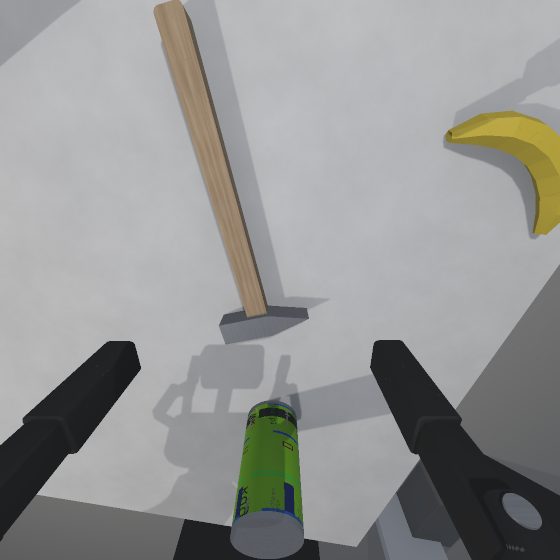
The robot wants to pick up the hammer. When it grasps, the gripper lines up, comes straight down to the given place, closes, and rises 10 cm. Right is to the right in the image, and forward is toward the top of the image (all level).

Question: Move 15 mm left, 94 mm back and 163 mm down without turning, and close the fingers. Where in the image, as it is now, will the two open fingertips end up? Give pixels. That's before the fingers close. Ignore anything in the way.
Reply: (222, 330) and (296, 330)

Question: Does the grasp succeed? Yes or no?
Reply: No

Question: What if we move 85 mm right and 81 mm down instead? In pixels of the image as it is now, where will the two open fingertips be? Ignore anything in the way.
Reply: (334, 276) and (460, 275)

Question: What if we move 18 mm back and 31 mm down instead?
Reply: (179, 344) and (345, 343)

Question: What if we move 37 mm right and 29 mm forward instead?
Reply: (239, 278) and (506, 277)

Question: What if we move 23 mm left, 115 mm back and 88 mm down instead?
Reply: (195, 399) and (291, 399)
